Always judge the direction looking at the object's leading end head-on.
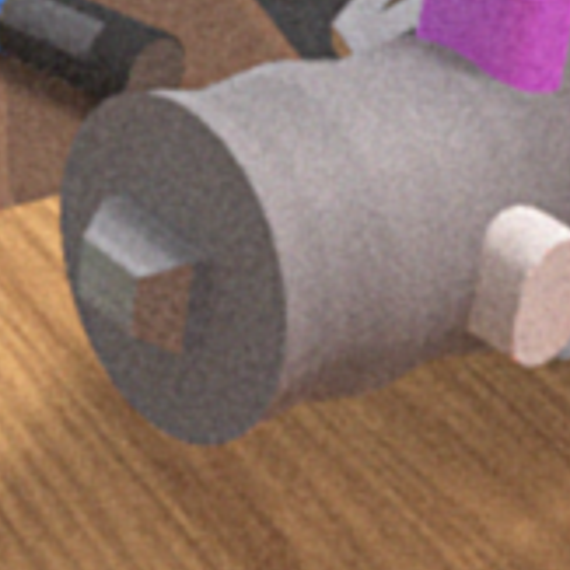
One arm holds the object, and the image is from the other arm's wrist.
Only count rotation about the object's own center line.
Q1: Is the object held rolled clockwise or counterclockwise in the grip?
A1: Counterclockwise

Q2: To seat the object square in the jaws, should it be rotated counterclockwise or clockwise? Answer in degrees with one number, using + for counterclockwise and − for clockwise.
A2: -28
